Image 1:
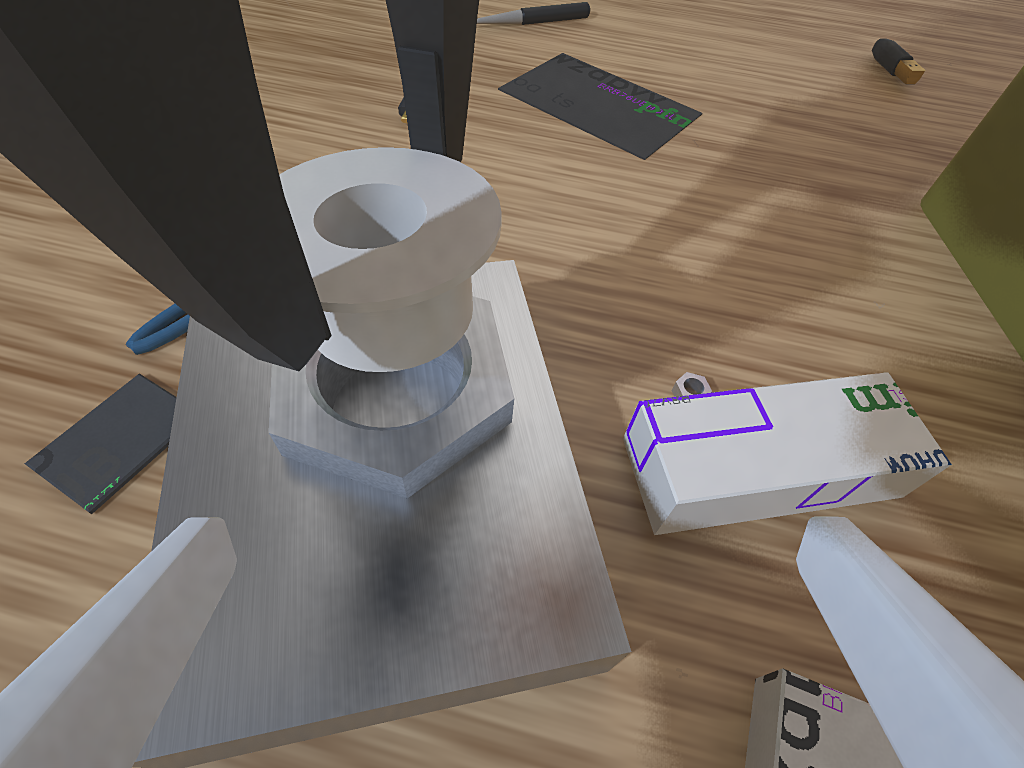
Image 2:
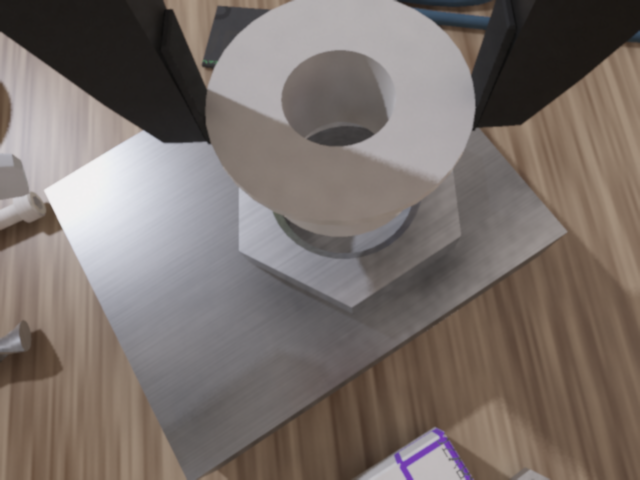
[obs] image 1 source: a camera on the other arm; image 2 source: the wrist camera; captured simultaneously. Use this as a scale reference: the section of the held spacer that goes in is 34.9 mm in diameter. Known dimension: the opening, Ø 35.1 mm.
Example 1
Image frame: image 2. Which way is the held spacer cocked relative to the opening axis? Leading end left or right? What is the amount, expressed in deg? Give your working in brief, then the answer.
Leading end at [340, 161]
20 mm back along its center line: [338, 107]
If it were straight, that would be at [334, 113]
The difference has a component of 5.4 px right
At about 5.55 px/mm, that's 5.4 / 5.55 = 1.0 mm
Its top leans asin(1.0 / 20) = 3° that way, so its leading end points left
Answer: Left, 3 deg
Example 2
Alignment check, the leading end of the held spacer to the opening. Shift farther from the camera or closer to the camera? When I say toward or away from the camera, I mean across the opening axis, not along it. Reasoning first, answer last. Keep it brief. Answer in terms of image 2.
Image 2: leading end at [340, 161], opening at [344, 184]
Image 1: leading end at [390, 309], opening at [390, 360]
Let g be the gap along the axis, d the offset away from image 2's camera, and s the offset to the right in image 2
s ≈ -0.1 mm
In image 2 it looks 4.9 mm out along the axis: 0.39 g + 0.92 d = 4.9
In image 1 it looks 10.6 mm out along the axis: 0.63 g + 0.39 d + 0.68 s = 10.6
Solving: g = 18.5 mm, d = -2.5 mm
Answer: Farther
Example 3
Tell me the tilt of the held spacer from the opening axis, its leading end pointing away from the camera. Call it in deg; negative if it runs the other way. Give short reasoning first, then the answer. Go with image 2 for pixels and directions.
If it were straight, the held spacer would be seen about 25° from end-on
It's seen about 29° from end-on
Its top leans 29 - 25 = 4° farther from the camera, so its leading end points closer to the camera
Answer: -4
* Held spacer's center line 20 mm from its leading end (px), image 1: [374, 229]
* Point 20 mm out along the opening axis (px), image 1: [378, 301]
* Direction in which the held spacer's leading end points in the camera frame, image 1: [-0.01, 0.63, 0.78]
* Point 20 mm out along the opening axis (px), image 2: [339, 148]
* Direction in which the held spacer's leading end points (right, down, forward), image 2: [0.06, 0.35, 0.94]
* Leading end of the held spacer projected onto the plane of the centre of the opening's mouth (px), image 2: [345, 193]
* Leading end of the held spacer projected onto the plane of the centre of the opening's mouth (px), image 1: [400, 363]
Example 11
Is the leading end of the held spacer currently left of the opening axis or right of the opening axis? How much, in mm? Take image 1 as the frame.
Right, 2.2 mm
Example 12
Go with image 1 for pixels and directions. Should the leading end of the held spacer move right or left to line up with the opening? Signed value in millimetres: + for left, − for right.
+2.2
